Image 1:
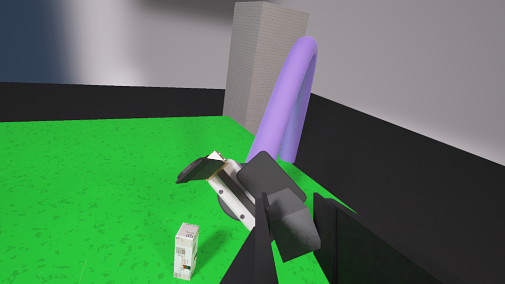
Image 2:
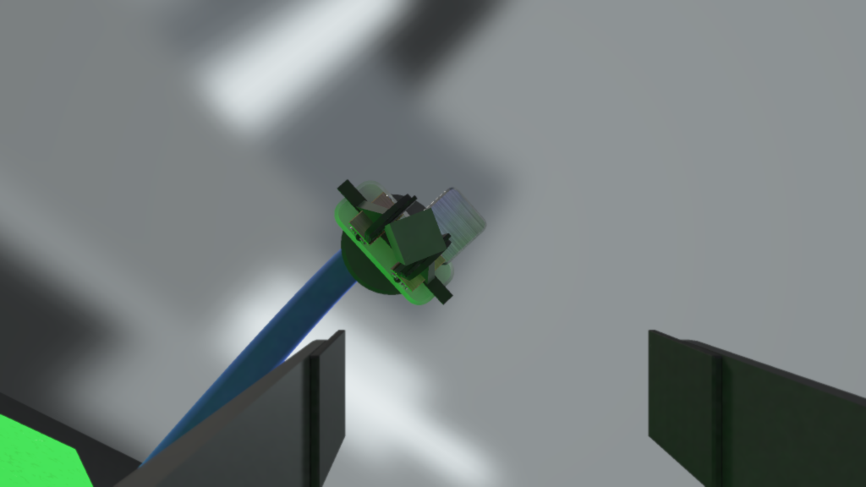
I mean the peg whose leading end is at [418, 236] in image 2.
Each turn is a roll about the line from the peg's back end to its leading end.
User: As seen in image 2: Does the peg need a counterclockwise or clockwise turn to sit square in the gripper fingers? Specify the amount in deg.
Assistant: 21° counterclockwise

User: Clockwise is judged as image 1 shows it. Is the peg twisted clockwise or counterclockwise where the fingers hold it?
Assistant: Counterclockwise

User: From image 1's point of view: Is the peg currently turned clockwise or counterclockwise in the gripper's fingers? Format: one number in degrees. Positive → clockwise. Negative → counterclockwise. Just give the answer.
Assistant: -21

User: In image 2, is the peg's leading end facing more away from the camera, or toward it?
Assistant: Toward
